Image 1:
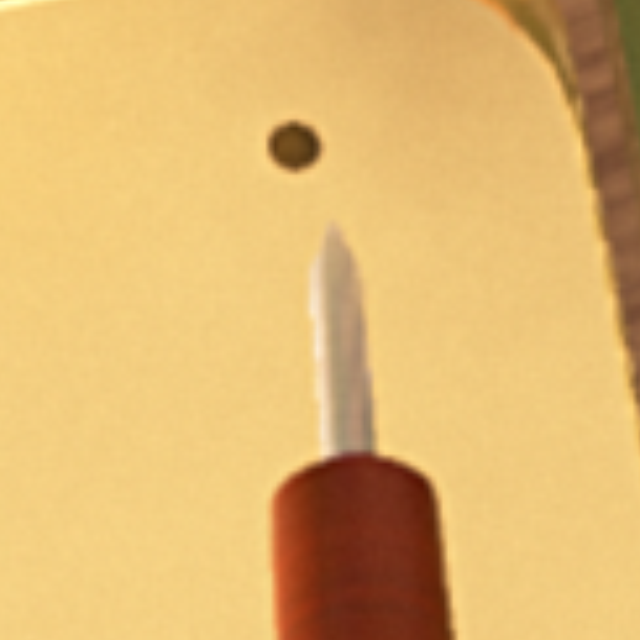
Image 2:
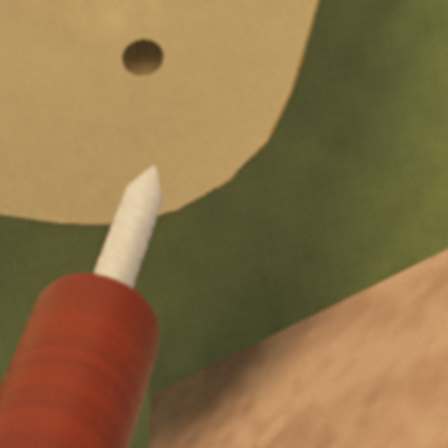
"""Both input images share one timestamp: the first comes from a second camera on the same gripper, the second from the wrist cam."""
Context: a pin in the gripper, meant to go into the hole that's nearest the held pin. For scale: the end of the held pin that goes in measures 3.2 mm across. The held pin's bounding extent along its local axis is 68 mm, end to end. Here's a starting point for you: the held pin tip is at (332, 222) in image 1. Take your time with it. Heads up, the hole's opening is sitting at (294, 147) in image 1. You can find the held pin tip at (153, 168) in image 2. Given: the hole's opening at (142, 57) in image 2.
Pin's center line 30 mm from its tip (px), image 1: (361, 602)
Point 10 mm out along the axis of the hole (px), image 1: (284, 211)
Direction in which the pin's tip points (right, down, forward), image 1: [-0.09, -0.66, 0.75]
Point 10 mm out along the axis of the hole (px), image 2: (154, 111)
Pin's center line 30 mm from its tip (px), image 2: (76, 381)
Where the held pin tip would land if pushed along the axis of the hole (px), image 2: (138, 91)
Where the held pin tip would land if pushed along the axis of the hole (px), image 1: (342, 133)

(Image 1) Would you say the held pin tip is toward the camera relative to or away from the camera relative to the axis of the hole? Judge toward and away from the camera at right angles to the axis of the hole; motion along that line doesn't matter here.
Toward

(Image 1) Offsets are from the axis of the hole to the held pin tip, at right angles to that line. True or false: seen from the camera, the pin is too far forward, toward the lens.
True

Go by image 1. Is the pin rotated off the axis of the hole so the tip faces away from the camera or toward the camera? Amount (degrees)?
Toward, 14.7 degrees

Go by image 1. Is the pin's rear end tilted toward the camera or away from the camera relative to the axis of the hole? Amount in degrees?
Away, 14.7 degrees

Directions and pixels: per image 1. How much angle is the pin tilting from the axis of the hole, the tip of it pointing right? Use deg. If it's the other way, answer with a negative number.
-7.4

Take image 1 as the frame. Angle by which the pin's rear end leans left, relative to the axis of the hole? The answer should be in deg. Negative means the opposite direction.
-7.4
